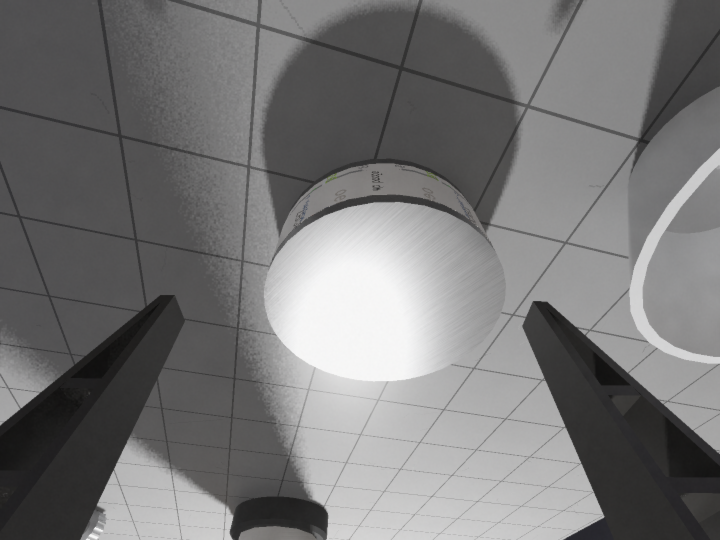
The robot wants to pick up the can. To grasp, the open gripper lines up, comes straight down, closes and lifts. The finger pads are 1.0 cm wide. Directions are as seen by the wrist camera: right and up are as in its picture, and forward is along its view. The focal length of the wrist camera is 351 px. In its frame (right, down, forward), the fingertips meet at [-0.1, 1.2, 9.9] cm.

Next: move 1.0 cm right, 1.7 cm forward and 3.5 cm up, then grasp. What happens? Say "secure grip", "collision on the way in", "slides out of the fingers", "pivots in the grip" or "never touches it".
slides out of the fingers
